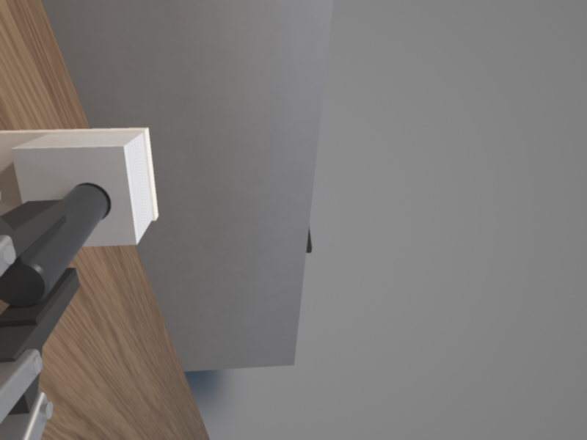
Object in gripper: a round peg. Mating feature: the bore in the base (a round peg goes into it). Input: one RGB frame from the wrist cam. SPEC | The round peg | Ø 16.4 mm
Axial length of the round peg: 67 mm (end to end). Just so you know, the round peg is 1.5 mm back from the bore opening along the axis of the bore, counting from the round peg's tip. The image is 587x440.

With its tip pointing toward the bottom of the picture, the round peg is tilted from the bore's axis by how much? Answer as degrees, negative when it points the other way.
-3

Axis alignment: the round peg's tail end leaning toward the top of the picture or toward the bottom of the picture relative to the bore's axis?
Down

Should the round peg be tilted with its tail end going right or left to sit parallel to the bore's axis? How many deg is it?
Left, 2°

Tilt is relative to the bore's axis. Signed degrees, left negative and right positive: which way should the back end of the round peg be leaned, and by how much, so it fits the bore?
-2°
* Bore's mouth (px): (89,202)
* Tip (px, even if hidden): (87,202)
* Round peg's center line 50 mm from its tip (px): (41,257)
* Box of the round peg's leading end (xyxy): [69, 186, 105, 218]
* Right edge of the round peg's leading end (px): (105,202)
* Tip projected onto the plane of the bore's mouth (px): (88,201)
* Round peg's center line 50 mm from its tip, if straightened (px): (34,251)
